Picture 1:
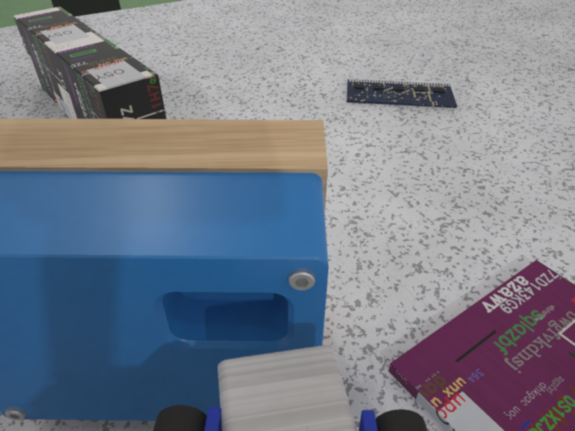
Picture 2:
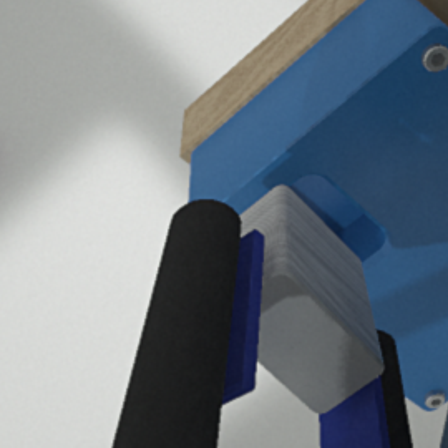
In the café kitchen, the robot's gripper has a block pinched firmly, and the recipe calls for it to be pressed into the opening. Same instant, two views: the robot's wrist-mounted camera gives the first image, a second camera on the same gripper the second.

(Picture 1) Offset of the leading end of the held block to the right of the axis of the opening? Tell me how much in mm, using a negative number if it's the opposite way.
12
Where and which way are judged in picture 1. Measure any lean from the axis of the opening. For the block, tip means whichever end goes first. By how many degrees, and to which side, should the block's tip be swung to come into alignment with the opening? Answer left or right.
11 degrees, right
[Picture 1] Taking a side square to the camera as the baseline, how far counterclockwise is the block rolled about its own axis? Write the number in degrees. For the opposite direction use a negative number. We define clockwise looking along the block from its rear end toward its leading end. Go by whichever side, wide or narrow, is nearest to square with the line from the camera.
-5
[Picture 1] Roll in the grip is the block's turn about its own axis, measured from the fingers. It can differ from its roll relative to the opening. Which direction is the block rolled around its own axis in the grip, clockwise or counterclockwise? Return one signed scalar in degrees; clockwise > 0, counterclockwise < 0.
0
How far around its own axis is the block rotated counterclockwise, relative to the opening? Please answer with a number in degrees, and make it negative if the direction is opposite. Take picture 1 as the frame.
-1
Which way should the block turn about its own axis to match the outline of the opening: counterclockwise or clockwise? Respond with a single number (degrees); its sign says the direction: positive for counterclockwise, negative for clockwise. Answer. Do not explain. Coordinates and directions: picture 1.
1
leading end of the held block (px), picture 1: (276, 369)
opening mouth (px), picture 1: (226, 322)
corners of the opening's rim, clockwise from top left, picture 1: (157, 295), (287, 296), (288, 346), (171, 344)
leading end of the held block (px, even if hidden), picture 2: (297, 244)
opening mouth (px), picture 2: (324, 234)
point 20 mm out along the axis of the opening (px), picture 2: (344, 311)
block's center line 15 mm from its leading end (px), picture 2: (299, 300)
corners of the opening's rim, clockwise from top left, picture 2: (248, 225), (313, 171), (394, 243), (333, 290)
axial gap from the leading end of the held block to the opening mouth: 12 mm
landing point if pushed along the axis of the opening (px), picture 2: (289, 203)
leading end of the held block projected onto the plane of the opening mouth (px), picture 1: (277, 323)
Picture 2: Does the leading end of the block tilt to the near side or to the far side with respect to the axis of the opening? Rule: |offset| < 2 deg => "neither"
far side
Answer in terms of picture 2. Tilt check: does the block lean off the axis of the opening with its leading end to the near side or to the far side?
far side
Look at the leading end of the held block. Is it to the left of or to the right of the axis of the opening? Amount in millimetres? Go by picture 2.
6 mm left
